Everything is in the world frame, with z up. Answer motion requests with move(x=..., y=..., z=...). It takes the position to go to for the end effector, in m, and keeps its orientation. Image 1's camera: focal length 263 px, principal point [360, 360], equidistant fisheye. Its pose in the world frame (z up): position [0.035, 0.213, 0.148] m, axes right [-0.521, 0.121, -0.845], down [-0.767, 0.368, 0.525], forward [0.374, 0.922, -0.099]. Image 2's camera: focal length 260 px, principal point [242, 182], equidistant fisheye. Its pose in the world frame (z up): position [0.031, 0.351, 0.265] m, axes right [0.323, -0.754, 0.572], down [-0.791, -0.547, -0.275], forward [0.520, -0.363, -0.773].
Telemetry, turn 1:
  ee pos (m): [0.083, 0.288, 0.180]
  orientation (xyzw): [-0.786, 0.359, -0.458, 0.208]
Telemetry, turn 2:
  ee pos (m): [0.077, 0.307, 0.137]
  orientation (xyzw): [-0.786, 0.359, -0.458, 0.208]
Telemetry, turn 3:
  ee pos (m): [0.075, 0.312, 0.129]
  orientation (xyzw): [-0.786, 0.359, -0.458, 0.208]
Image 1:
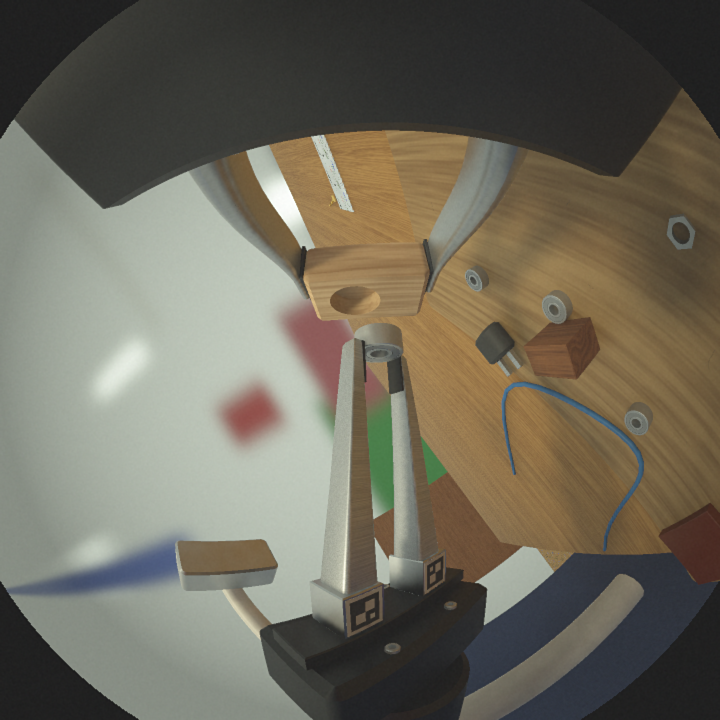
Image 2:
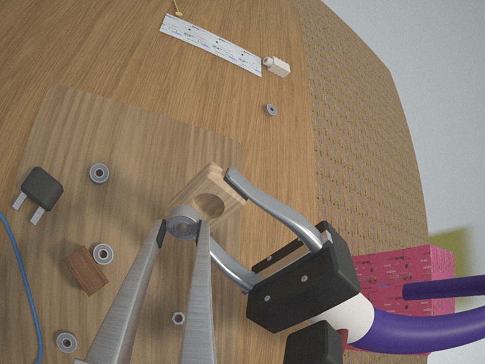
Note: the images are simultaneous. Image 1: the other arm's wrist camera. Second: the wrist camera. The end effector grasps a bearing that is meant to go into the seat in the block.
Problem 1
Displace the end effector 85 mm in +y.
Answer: move(x=0.075, y=0.397, z=0.129)
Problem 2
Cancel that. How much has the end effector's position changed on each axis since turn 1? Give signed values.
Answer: [-0.008, 0.024, -0.051]
